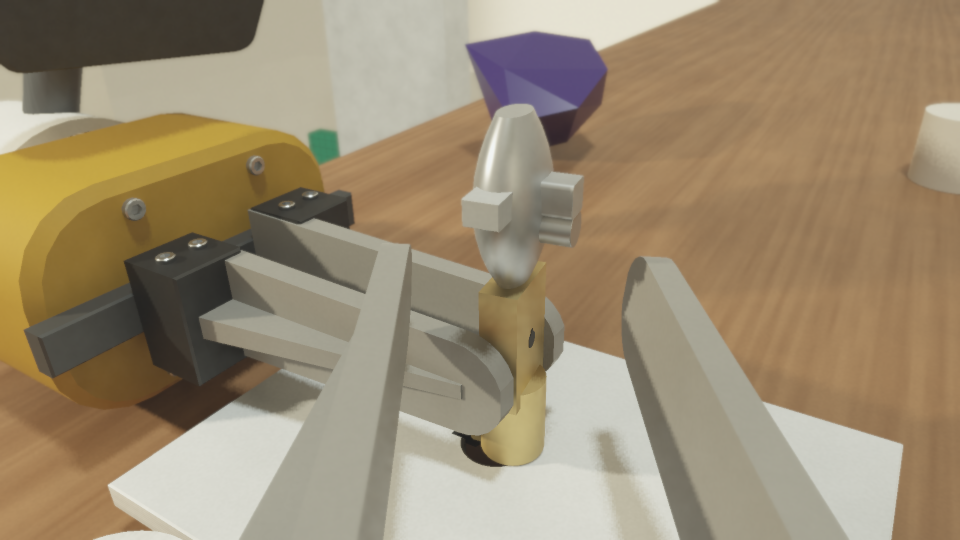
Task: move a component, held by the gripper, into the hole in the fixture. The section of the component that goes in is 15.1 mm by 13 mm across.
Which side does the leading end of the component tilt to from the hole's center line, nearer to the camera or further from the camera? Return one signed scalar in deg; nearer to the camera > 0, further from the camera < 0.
0

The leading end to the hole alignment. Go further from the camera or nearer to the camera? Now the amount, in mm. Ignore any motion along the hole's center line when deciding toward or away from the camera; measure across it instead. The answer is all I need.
further, 1.0 mm

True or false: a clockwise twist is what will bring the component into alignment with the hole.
True

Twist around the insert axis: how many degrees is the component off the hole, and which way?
9°, counterclockwise

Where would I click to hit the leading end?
[512, 444]

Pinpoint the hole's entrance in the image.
[496, 441]

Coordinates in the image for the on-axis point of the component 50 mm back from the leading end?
[514, 219]

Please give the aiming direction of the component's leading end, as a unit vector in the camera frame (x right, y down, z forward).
[0.01, 0.89, 0.46]

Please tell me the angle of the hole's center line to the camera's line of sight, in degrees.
49°

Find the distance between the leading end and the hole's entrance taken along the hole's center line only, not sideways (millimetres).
0.2 mm

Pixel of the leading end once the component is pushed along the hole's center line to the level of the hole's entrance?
[512, 445]

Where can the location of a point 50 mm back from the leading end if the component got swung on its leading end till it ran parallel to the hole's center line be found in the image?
[513, 218]
